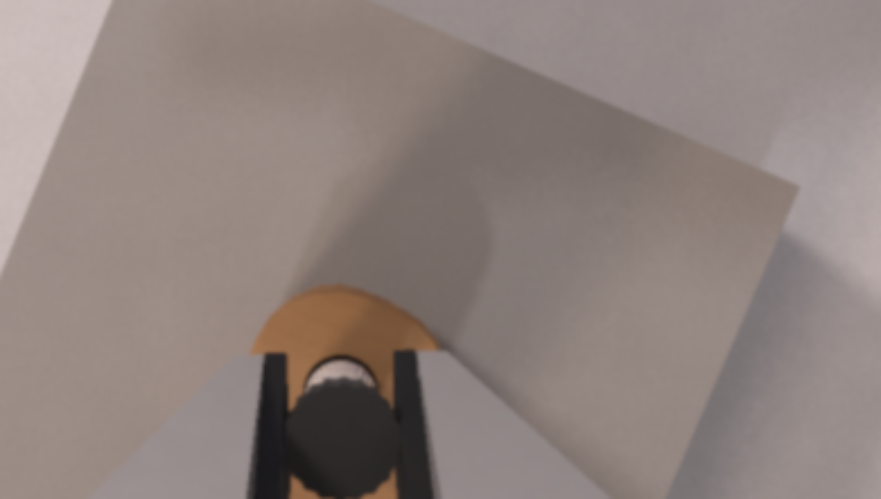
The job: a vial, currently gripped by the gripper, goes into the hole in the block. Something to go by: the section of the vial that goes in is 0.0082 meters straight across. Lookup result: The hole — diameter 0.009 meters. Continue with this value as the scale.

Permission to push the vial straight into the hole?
Yes. It's lined up and straight, so push it straight in.
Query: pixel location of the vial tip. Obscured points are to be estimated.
(341, 395)
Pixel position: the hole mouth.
(341, 392)
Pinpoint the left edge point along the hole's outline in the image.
(302, 392)
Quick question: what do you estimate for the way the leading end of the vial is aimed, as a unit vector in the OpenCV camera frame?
[-0.03, -0.07, 1.00]
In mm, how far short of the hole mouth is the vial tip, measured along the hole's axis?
Hard to tell from nearly end-on: roughly 0 to 14 mm. A side view would help.
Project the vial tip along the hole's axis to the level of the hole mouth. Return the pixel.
(341, 394)
